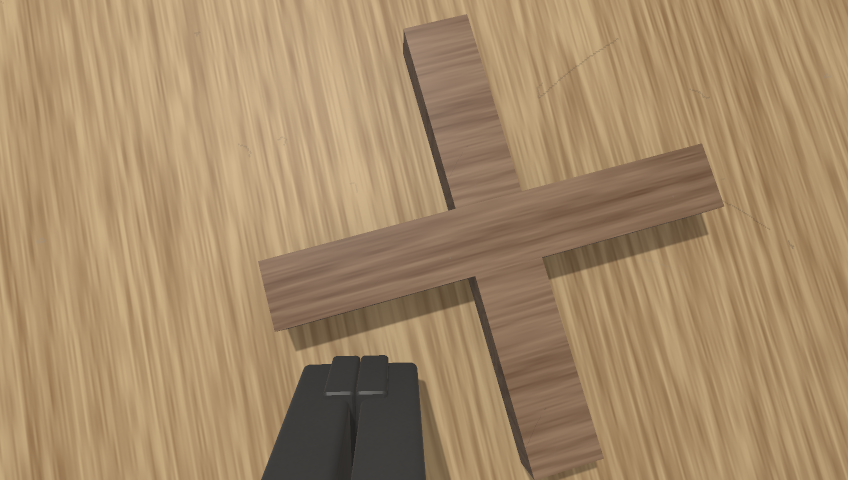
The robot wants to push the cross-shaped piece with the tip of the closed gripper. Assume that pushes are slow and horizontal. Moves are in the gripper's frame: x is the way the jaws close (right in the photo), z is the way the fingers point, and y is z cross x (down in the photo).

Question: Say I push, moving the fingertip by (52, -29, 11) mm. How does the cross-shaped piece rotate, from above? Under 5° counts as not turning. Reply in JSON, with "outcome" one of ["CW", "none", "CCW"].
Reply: {"outcome": "CCW"}

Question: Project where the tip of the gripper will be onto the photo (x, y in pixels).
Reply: (552, 276)

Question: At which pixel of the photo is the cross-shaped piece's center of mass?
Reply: (493, 236)

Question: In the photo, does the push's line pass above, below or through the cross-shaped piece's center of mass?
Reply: Below it

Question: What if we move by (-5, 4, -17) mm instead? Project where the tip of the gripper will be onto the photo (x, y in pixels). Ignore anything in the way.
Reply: (333, 454)

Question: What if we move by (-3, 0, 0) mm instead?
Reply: (351, 397)

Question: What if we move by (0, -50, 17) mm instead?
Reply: (361, 197)

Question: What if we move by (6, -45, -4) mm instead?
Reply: (381, 232)
